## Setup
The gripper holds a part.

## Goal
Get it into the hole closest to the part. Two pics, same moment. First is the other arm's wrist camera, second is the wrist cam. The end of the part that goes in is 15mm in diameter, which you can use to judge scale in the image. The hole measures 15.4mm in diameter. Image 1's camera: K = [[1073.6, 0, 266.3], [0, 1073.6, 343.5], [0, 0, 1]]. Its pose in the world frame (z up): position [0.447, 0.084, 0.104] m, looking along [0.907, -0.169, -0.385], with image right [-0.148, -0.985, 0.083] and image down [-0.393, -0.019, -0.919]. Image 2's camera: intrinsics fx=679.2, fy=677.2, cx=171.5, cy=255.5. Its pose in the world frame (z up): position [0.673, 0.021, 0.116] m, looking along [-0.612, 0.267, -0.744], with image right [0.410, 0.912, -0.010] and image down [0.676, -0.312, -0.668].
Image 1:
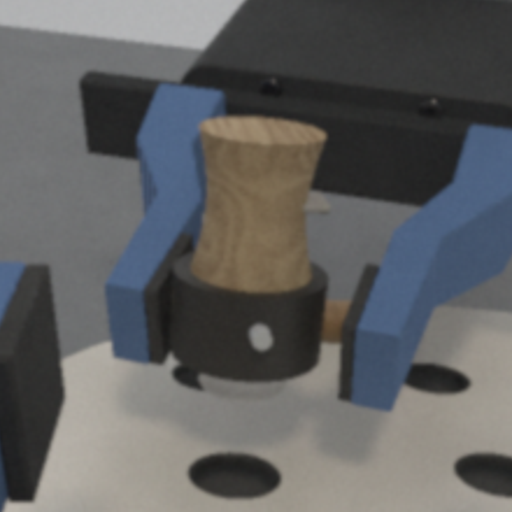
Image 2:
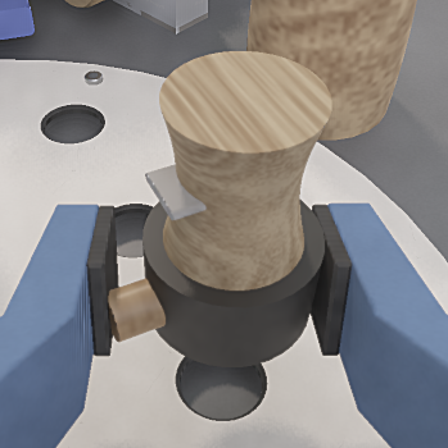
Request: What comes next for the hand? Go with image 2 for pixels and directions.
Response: It's lined up and straight, so slide it straight in.
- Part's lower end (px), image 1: [242, 384]
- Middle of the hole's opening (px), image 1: [234, 474]
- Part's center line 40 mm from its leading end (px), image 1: [260, 158]
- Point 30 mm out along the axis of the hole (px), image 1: [247, 321]
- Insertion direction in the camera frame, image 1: [-0.08, 0.92, 0.38]
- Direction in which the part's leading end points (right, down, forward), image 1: [-0.08, 0.92, 0.38]
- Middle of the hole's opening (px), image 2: [221, 379]
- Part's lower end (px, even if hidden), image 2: [225, 322]
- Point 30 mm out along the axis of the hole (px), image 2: [229, 276]
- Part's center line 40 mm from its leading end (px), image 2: [242, 128]
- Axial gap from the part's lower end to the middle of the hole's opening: 0.0180 m
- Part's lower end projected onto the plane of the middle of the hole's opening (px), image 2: [221, 379]
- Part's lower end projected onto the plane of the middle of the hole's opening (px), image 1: [234, 475]
